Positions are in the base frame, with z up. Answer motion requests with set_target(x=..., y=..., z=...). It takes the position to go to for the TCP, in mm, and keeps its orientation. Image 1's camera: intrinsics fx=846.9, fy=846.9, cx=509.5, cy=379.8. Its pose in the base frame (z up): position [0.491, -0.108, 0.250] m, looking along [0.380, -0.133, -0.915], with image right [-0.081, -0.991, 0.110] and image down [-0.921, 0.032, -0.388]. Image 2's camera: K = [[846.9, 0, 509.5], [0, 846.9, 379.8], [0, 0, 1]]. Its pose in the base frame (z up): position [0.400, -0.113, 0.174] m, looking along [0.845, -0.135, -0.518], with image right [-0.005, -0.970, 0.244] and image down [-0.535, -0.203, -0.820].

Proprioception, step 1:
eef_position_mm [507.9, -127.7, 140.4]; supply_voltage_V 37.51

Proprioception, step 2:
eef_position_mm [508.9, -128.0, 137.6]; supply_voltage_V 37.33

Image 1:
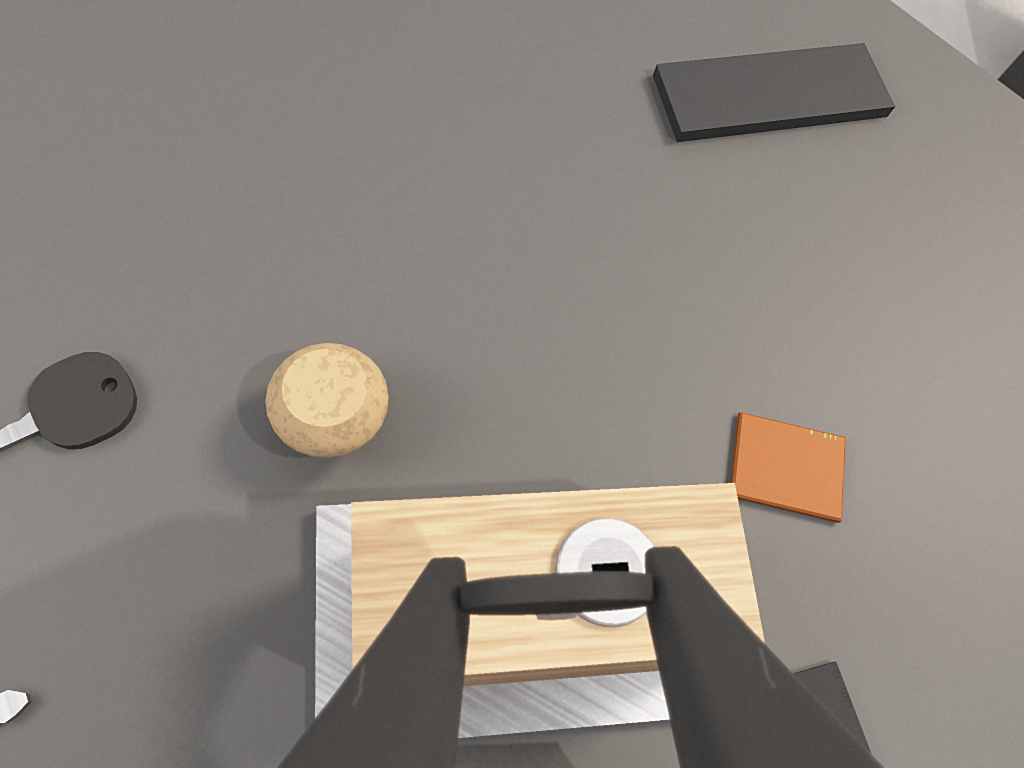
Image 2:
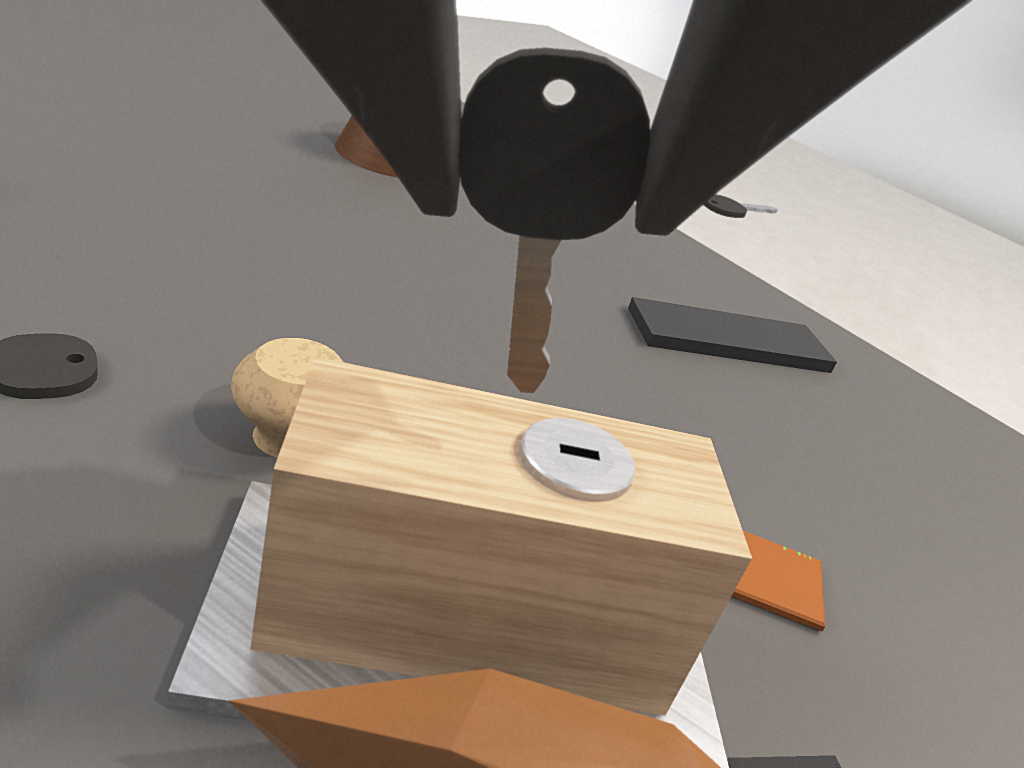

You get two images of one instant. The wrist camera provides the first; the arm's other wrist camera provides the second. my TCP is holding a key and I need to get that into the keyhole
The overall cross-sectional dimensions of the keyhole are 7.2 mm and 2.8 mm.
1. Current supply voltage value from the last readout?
37.33 V
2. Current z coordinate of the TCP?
137.6
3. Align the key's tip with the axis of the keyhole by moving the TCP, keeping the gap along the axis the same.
set_target(x=518.2, y=-141.9, z=137.6)
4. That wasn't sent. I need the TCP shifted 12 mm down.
set_target(x=508.9, y=-128.0, z=125.6)
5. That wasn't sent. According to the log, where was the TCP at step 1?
[507.9, -127.7, 140.4]
